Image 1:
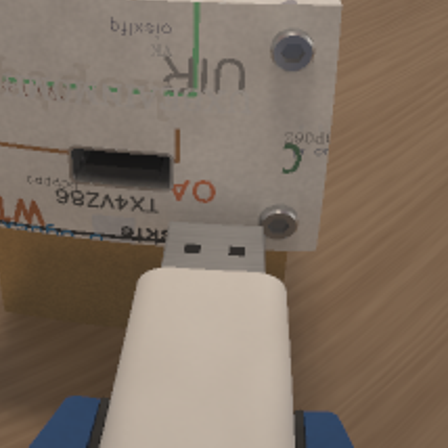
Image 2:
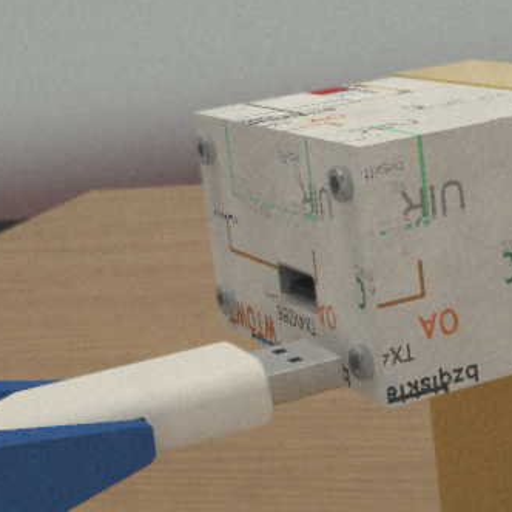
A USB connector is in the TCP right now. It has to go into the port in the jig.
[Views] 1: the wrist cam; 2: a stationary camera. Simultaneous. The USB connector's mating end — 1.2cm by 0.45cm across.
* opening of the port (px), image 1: [120, 169]
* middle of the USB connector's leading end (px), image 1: [215, 236]
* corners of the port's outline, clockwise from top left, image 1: [71, 147], [170, 156], [170, 189], [72, 180]
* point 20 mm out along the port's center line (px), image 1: [89, 266]
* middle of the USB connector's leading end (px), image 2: [325, 361]
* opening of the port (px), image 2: [297, 286]
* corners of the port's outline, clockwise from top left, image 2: [278, 263], [313, 277], [318, 311], [282, 296]
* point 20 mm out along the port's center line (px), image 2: [172, 316]
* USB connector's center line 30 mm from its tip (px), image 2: [125, 413]
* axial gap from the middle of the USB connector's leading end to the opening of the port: 3 mm
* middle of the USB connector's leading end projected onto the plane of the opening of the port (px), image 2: [341, 357]
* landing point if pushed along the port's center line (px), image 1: [216, 225]

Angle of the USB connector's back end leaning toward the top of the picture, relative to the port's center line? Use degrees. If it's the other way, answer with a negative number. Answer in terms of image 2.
0.0

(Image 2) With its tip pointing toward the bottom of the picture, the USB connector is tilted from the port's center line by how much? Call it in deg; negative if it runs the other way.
0.0

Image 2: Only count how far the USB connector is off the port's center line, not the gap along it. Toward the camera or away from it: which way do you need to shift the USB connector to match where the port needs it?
Away

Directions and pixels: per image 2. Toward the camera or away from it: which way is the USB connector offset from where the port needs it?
Toward

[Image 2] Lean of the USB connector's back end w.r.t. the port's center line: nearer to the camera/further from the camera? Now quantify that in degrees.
0.0 degrees

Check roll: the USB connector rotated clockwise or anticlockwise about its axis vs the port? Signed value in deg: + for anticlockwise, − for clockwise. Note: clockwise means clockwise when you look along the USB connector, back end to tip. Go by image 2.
-1.0

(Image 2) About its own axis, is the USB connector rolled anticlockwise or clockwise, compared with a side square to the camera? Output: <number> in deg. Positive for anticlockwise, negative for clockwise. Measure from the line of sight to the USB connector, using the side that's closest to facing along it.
-19.2

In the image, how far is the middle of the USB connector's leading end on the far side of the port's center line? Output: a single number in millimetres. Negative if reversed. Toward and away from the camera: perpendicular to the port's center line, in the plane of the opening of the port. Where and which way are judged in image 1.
+6

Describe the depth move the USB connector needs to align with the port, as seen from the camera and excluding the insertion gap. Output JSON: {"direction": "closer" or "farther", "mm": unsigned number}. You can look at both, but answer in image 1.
{"direction": "closer", "mm": 6}
